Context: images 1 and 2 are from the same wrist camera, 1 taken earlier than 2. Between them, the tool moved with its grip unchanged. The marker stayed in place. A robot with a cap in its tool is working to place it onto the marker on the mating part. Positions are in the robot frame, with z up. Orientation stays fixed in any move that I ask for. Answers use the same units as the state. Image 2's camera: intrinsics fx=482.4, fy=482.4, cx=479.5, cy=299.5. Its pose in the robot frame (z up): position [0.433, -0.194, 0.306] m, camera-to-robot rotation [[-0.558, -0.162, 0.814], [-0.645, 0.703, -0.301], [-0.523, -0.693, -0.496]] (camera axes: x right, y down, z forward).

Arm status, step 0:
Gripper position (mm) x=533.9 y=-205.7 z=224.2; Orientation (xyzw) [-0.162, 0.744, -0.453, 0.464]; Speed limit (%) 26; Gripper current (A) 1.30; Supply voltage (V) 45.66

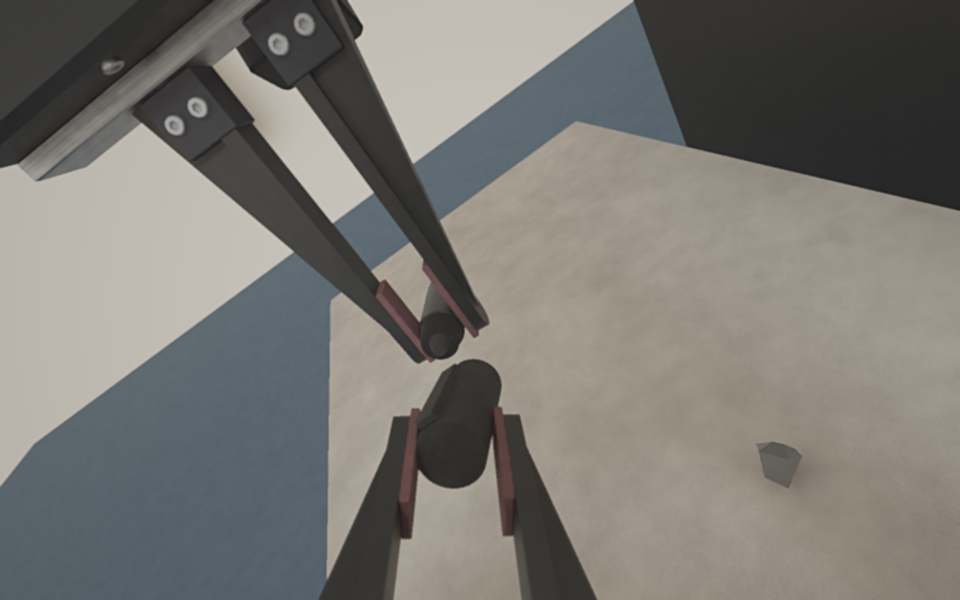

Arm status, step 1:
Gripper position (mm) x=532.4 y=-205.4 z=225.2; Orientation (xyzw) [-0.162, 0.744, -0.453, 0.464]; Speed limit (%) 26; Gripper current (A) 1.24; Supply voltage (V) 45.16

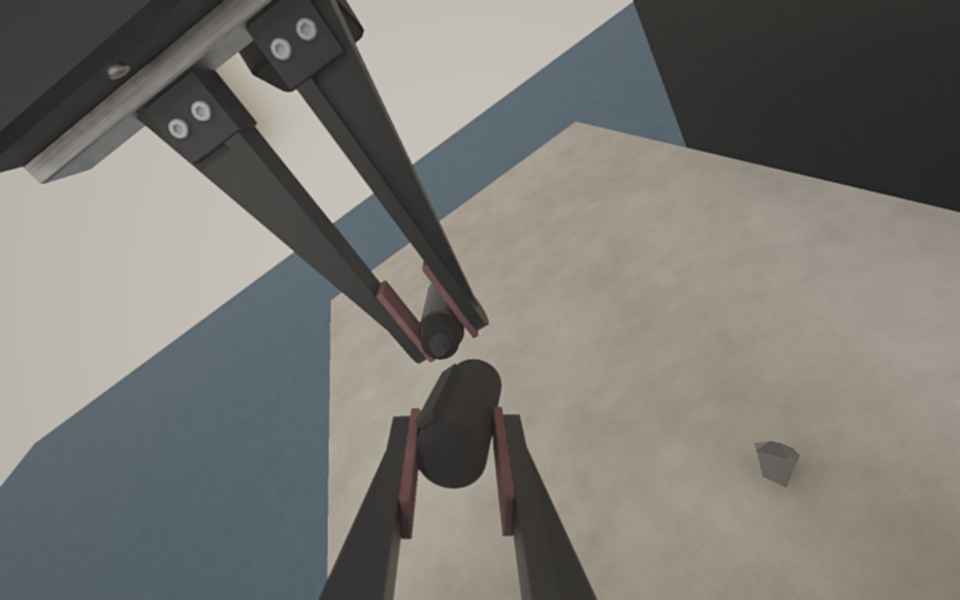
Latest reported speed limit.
26%
